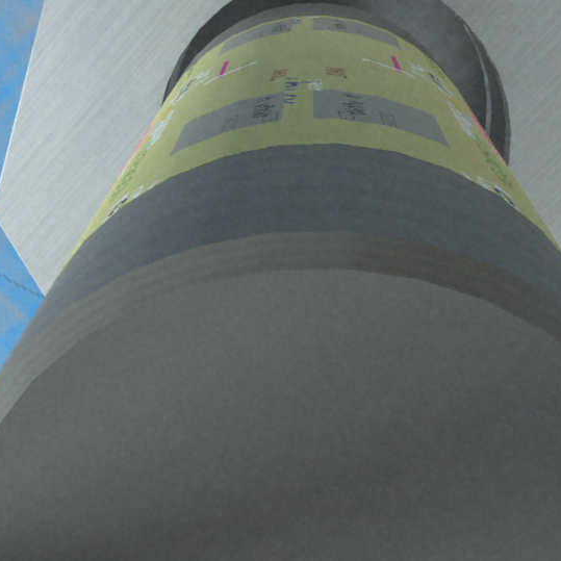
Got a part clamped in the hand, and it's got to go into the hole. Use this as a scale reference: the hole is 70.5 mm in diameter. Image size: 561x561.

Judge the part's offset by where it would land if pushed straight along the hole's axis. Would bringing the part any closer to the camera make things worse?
No

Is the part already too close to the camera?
No

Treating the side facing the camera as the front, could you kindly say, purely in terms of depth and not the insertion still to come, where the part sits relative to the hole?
Behind it

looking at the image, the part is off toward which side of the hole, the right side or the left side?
the left side
